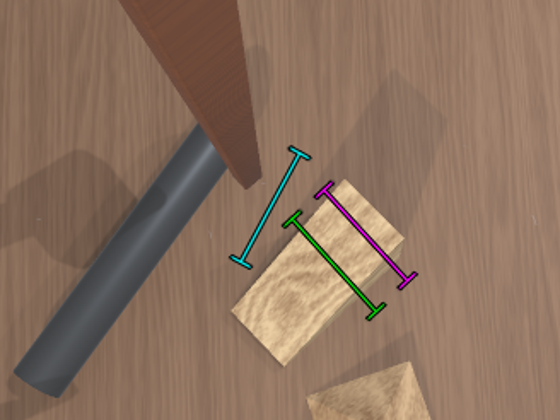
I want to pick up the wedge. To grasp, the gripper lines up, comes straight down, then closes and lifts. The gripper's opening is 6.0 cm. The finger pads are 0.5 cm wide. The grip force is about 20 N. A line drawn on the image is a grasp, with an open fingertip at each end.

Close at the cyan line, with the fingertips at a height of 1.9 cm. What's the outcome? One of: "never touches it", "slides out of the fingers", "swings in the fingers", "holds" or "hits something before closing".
never touches it
